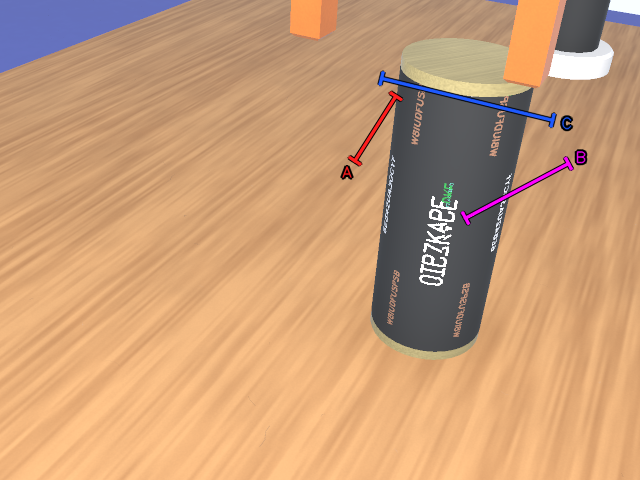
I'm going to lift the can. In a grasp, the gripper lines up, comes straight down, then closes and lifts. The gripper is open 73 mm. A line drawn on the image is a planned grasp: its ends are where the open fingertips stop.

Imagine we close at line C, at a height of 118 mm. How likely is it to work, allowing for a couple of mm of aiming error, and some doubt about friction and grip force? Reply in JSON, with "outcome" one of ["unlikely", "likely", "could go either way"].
{"outcome": "likely"}

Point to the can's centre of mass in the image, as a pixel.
(444, 206)
